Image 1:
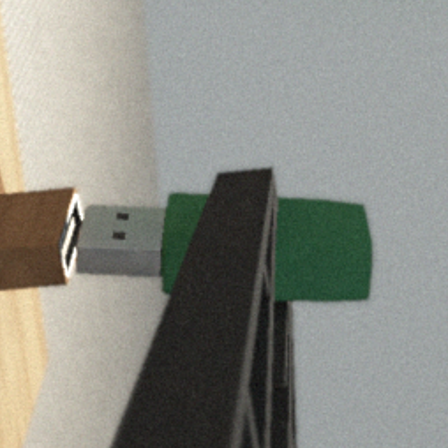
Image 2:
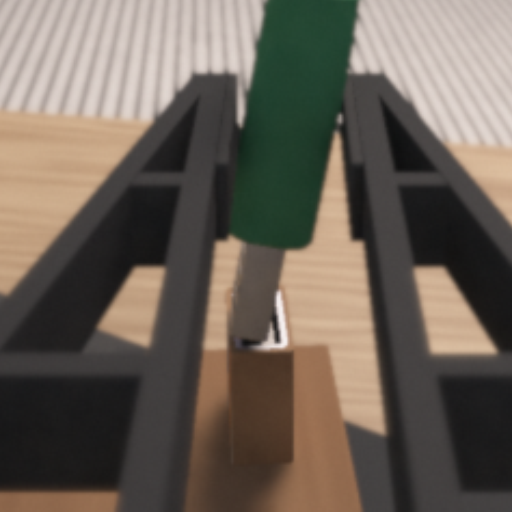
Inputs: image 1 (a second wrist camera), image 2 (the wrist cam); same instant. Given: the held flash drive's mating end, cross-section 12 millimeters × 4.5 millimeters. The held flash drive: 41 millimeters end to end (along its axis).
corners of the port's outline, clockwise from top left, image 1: x=75, y=197, x=82, y=223, x=67, y=273, x=60, y=246
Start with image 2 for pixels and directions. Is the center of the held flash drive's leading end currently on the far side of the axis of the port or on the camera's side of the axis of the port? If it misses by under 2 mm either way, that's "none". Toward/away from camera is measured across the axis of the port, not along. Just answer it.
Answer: camera's side
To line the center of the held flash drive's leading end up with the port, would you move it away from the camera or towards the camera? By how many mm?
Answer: away, 3.0 mm
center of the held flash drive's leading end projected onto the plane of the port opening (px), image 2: x=249, y=331
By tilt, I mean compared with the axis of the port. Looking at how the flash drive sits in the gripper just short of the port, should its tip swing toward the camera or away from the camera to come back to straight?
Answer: Its tip should swing 3° away from the camera.
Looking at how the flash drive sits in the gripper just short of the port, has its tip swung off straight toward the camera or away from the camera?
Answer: Its tip has swung 3° toward the camera.
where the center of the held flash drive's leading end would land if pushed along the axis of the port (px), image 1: x=66, y=239
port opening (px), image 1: x=71, y=234
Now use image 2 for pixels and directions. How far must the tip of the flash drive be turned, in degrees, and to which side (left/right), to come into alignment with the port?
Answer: 11 degrees, right
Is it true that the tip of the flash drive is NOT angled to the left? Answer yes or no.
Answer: no
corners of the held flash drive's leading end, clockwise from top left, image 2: x=232, y=288, x=268, y=294, x=267, y=343, x=227, y=337
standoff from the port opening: 2.2 mm
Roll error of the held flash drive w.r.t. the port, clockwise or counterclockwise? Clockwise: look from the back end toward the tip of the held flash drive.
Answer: clockwise
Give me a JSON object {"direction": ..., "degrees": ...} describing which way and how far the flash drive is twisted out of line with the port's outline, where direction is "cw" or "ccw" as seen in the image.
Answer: {"direction": "cw", "degrees": 5}
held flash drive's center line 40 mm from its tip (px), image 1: x=360, y=250
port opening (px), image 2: x=258, y=317
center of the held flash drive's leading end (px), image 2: x=249, y=315
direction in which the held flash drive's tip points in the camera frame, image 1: [-1.00, -0.04, 0.01]
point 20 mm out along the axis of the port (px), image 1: x=206, y=221
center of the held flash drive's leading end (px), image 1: x=80, y=238
